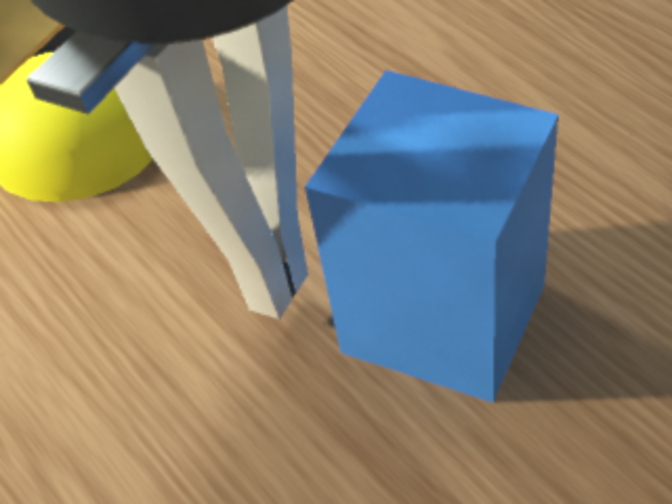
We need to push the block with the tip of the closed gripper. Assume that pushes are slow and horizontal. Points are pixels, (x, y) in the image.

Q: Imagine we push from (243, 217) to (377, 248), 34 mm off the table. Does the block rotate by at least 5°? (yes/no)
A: no
